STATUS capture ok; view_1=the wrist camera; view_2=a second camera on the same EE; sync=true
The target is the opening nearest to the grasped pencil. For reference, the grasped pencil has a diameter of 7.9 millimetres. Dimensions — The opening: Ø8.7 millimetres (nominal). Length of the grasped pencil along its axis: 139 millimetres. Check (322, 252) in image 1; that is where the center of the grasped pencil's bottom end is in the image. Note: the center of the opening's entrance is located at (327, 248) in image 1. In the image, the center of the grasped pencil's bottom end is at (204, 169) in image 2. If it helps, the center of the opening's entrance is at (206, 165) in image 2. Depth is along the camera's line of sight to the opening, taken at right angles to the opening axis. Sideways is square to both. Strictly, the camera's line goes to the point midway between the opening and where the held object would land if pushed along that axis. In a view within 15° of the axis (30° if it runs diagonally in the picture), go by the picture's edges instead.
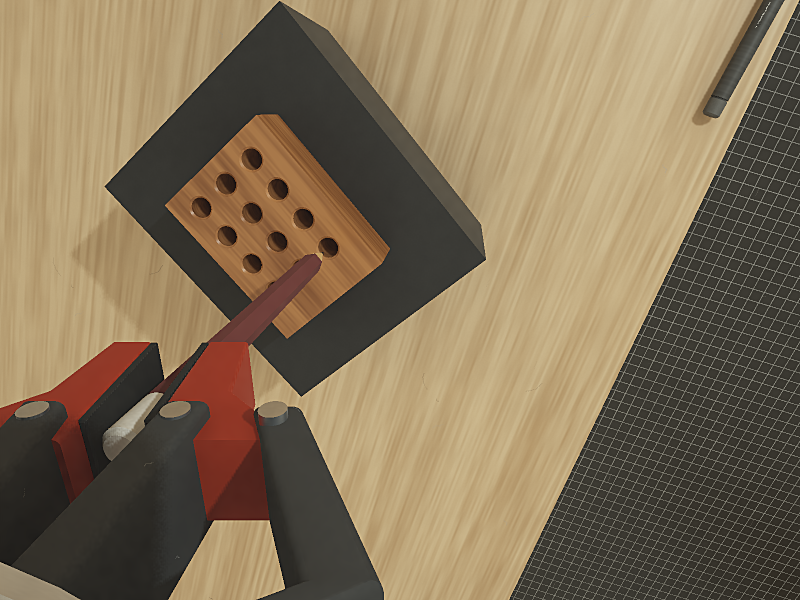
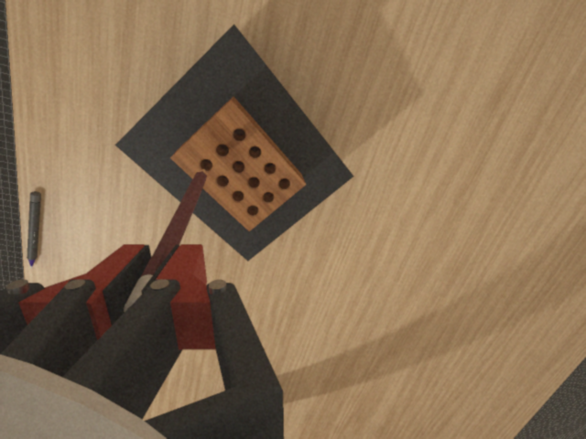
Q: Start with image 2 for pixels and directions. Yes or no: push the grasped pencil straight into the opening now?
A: Yes. It's lined up and straight, so push it straight in.
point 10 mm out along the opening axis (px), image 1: (321, 254)
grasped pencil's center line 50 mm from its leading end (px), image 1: (284, 289)
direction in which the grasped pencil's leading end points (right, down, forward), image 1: [0.11, -0.32, 0.94]
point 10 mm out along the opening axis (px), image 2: (204, 169)
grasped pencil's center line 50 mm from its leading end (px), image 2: (191, 196)
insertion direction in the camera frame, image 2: [-0.11, -0.43, 0.89]
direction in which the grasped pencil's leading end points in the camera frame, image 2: [-0.11, -0.44, 0.89]
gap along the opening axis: 9 mm
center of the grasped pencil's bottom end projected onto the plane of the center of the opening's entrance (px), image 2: (206, 165)
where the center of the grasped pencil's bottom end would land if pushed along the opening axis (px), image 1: (327, 247)
